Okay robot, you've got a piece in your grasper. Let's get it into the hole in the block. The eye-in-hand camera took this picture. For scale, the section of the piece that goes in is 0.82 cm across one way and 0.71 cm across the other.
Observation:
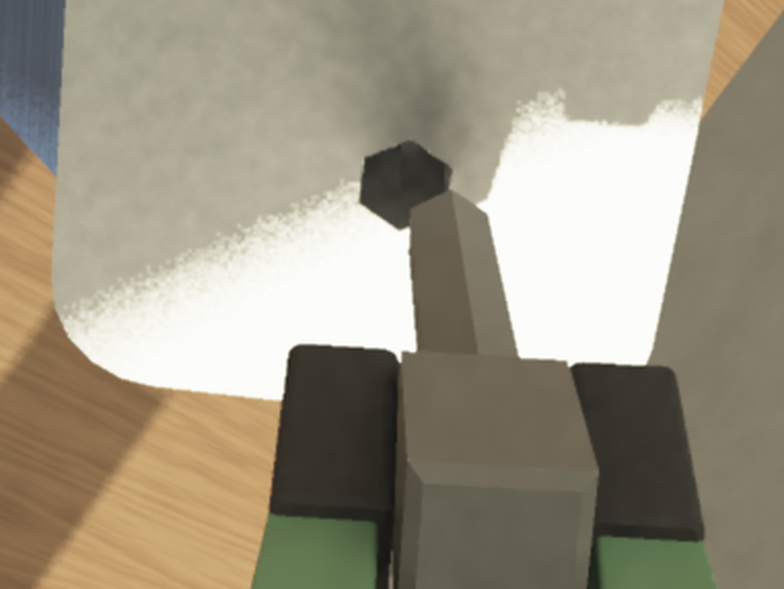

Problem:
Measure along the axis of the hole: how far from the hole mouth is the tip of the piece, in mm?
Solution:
9 mm
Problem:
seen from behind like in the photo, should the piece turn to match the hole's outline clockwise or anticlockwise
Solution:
clockwise
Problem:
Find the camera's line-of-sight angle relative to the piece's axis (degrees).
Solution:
16
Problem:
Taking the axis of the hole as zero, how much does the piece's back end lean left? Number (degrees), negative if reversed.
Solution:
-2
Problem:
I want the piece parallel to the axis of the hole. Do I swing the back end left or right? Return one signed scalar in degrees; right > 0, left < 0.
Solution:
-2
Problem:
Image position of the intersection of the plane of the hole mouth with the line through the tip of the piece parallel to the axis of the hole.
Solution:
(447, 192)
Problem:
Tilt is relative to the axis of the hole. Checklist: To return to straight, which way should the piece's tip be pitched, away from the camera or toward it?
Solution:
The tip should be pitched 10° toward the camera.
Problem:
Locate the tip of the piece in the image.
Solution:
(447, 232)
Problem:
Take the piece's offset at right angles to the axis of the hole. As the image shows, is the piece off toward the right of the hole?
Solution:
Yes
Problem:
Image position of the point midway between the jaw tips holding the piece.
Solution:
(474, 438)
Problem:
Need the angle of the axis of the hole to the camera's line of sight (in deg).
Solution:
25
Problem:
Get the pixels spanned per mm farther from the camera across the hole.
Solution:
9.6
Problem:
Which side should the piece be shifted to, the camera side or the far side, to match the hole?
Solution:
The camera side, 1 mm.
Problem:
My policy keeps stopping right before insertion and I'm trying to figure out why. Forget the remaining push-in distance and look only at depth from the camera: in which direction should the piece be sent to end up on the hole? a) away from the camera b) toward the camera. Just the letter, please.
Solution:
b
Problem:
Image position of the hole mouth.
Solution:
(404, 186)
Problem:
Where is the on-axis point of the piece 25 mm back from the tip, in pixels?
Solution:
(460, 318)
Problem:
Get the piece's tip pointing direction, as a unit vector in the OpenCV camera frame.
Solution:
[-0.03, -0.33, 0.95]
